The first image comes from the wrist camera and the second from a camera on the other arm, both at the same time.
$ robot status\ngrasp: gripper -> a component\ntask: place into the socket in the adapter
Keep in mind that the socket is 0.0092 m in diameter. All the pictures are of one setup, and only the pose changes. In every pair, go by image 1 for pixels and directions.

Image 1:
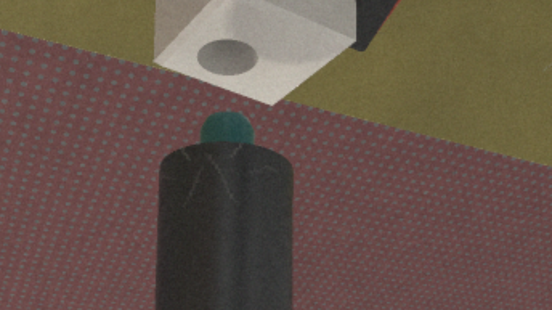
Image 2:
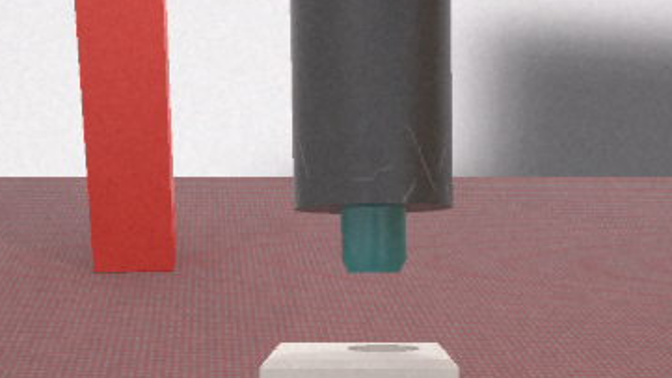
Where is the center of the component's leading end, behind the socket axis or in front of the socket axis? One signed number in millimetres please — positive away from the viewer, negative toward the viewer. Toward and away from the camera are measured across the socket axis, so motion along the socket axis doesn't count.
1.9

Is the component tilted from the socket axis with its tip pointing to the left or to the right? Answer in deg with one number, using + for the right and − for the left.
0
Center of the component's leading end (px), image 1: (227, 122)
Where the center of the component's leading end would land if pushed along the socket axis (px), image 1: (228, 65)

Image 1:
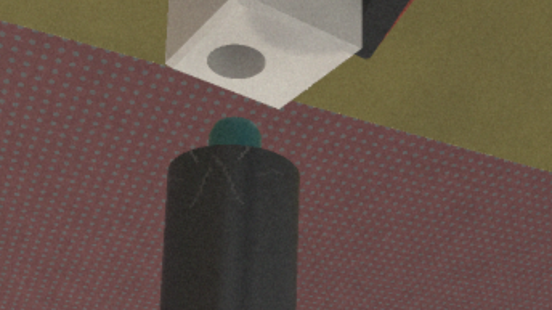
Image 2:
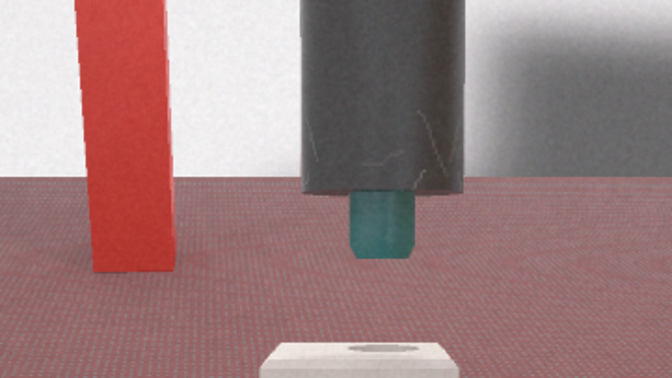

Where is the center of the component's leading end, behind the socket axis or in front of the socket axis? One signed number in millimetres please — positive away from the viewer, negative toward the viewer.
-0.2

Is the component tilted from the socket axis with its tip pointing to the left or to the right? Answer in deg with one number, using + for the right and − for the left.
0
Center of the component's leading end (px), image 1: (235, 127)
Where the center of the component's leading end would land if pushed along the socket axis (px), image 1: (238, 61)

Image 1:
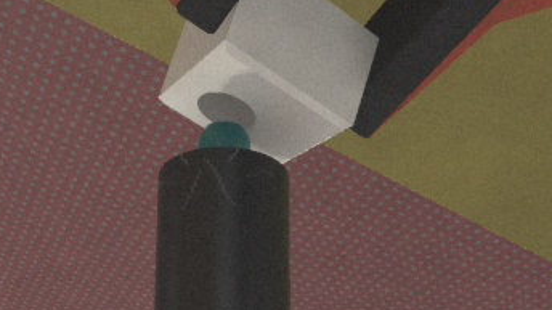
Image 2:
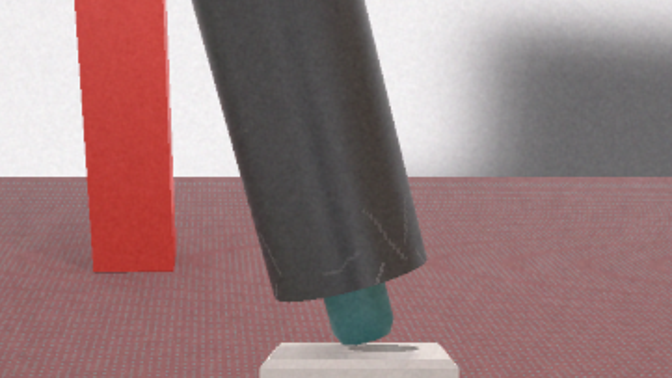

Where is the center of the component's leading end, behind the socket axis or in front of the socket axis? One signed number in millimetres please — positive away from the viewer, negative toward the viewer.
4.1

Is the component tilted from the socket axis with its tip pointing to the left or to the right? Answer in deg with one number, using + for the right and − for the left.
-16
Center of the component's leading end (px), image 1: (224, 132)
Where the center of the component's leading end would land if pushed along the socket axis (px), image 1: (226, 126)

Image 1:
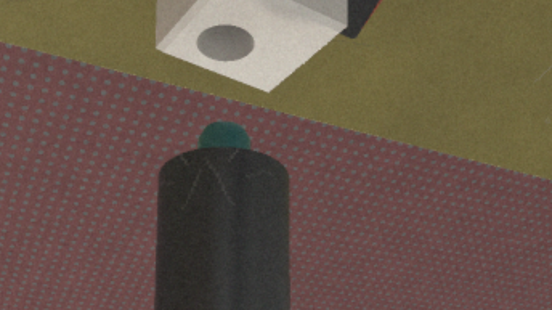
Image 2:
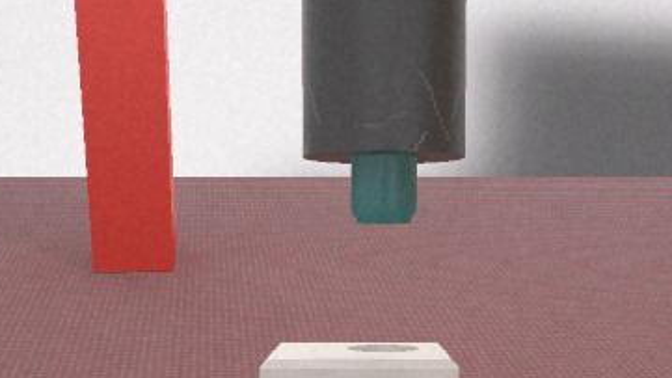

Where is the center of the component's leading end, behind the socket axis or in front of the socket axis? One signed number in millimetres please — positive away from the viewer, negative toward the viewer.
0.0

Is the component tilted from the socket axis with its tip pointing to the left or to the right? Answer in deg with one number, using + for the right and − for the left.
0
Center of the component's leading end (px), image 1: (224, 132)
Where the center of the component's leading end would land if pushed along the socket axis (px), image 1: (225, 43)

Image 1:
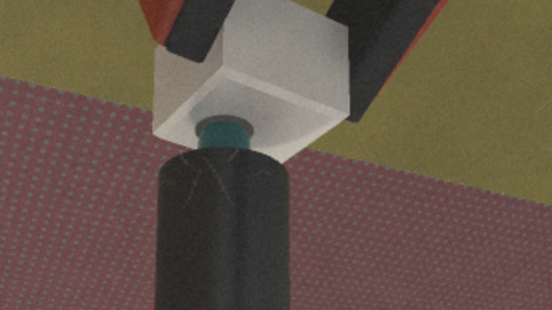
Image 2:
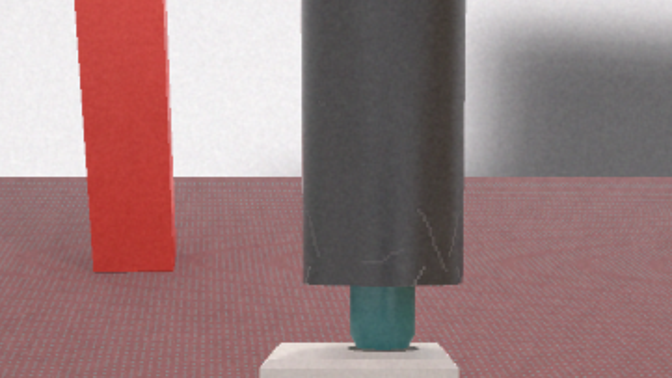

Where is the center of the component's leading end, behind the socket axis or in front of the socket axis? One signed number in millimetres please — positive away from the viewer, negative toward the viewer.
0.2

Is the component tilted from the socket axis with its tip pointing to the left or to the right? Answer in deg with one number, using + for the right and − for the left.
0
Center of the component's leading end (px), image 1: (224, 132)
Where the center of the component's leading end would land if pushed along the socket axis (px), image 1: (224, 131)
